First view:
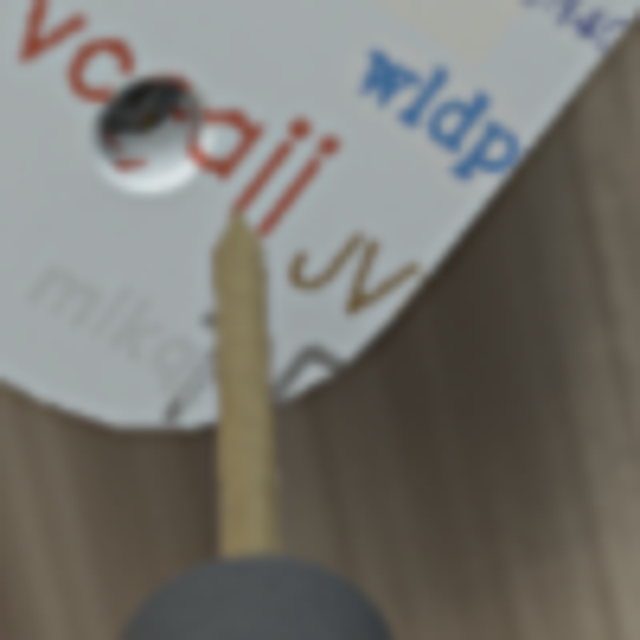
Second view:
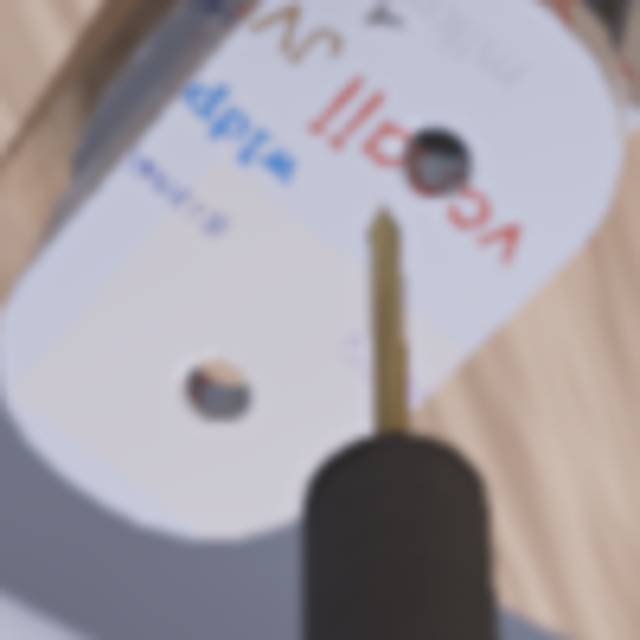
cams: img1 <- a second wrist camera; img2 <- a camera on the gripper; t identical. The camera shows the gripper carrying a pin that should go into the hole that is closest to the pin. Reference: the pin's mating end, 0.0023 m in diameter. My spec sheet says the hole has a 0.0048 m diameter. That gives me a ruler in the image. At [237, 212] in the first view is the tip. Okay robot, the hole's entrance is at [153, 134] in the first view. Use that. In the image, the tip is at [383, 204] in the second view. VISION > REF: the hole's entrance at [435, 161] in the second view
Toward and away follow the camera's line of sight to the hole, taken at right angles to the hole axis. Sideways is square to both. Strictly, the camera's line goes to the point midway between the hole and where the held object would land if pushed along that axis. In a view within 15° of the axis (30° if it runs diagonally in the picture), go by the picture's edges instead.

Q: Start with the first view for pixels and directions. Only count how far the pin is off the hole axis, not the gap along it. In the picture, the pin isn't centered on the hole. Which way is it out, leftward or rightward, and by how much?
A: Rightward, 2.0 mm

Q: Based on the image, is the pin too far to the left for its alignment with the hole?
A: No

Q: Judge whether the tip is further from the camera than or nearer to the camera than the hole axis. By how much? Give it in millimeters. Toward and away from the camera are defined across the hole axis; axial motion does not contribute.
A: Further, 1.3 mm

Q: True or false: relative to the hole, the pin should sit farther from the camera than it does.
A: False

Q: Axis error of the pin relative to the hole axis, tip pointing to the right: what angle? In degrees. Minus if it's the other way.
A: 11

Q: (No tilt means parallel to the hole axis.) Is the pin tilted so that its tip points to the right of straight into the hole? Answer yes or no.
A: yes
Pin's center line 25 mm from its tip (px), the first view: [251, 554]
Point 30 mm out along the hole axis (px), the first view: [312, 512]
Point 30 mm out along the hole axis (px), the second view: [350, 432]
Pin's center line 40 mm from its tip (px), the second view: [398, 588]
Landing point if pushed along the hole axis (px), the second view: [400, 151]
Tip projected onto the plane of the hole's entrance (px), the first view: [204, 137]

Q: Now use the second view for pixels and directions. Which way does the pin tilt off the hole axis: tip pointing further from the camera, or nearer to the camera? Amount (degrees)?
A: Further, 4 deg

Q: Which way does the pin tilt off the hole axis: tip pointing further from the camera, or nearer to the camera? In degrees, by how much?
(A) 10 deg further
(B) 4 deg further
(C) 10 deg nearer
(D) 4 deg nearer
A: B
